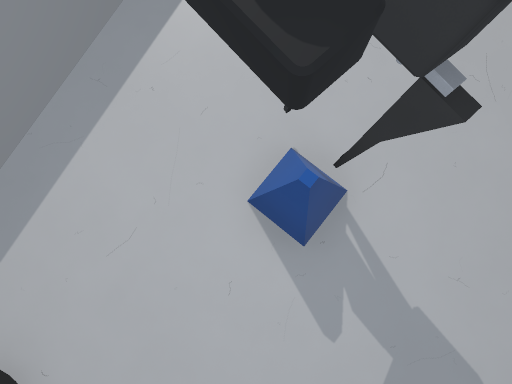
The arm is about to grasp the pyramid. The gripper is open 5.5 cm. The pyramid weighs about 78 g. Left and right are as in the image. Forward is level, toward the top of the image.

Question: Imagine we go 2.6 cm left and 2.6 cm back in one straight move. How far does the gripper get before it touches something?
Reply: About 1.0 cm
